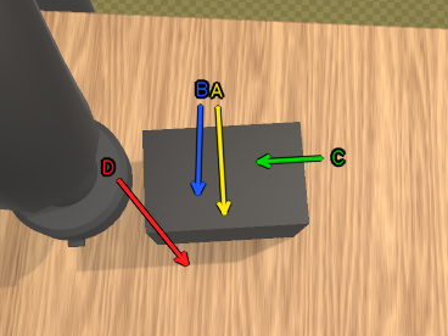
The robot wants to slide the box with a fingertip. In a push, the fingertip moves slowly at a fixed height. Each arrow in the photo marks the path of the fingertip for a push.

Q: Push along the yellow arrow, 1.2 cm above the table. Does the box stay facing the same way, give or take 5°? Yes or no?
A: Yes

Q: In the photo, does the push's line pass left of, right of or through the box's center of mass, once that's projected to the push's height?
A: Through it

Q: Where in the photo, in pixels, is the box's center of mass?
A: (223, 187)

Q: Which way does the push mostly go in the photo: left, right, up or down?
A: down

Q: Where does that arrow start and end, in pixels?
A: From (218, 107) to (224, 212)
